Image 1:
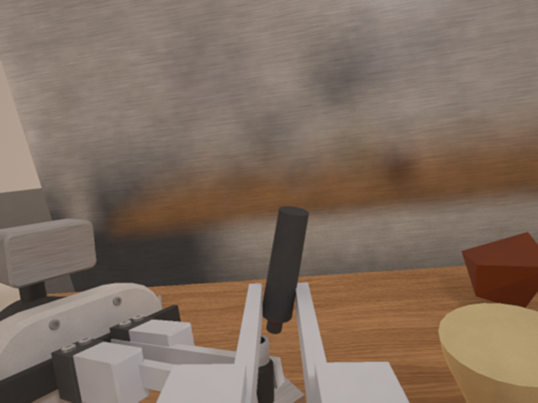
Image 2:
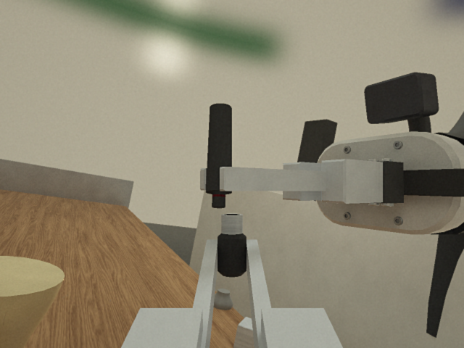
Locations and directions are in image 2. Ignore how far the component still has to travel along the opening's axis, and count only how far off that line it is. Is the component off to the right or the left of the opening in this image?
The left
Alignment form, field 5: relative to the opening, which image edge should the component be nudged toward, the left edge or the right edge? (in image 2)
Right edge
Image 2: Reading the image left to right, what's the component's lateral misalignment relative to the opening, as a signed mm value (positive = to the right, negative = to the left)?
-5.5 mm
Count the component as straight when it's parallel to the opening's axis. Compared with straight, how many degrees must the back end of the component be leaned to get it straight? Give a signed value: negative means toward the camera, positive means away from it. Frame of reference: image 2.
-12.3°
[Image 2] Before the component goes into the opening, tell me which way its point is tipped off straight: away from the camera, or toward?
Toward
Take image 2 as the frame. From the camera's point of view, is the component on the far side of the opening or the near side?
The far side
